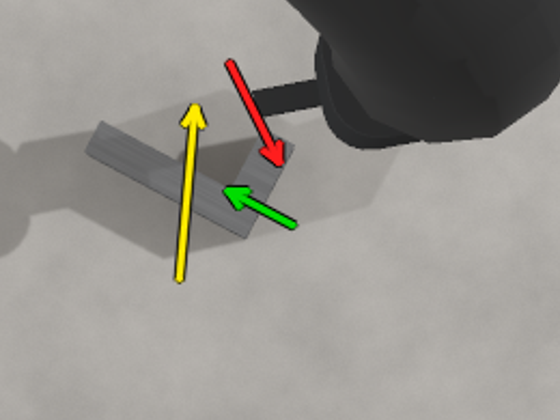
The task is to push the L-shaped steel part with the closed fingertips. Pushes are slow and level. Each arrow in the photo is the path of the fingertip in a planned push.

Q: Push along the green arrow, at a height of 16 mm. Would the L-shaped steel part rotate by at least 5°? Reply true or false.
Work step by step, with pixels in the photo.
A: The push goes from (293, 225) to (228, 190).
In the photo, it goes mostly left.
The center of mass is at (199, 178).
The push's line passes through the center of mass.
Pushing left, through the center of mass, slides it with almost no turn.
Answer: false
